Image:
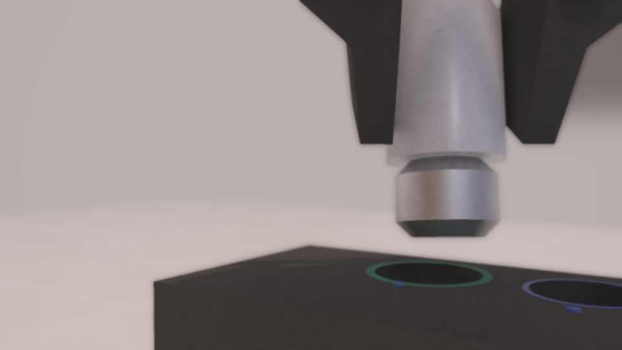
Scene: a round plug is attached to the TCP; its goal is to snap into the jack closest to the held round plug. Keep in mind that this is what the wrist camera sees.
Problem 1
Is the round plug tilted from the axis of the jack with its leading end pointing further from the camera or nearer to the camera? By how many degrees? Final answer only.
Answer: Nearer, 9 degrees
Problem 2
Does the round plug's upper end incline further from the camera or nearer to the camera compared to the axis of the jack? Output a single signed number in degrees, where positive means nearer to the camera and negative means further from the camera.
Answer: -9
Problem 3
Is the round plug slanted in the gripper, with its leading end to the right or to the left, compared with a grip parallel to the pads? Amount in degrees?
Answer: 0 degrees
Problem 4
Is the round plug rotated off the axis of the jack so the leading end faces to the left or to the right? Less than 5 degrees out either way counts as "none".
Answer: none
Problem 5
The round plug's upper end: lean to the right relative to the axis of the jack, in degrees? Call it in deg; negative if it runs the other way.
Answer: -2
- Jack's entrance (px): (427, 272)
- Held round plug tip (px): (447, 237)
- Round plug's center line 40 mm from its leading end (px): (440, 28)
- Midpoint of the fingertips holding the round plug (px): (443, 121)
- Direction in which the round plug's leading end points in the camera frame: [0.00, 0.99, -0.14]
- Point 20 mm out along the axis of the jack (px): (428, 163)
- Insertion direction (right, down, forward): [0.00, 1.00, 0.03]
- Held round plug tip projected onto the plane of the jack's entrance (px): (447, 272)
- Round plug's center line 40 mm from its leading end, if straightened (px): (449, 16)
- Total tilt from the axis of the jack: 10 degrees
